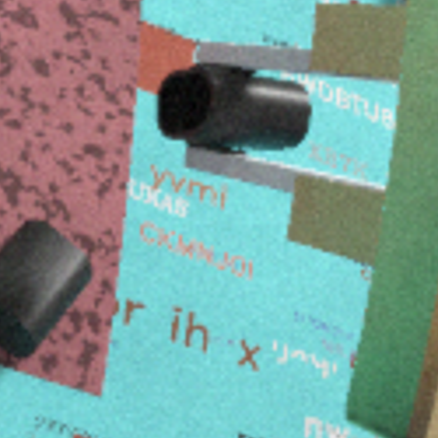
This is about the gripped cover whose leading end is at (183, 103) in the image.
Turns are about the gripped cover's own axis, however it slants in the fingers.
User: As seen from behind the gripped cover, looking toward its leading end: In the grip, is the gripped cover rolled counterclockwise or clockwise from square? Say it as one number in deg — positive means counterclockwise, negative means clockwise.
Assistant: -10
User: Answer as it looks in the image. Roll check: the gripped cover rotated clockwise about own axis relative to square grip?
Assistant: no
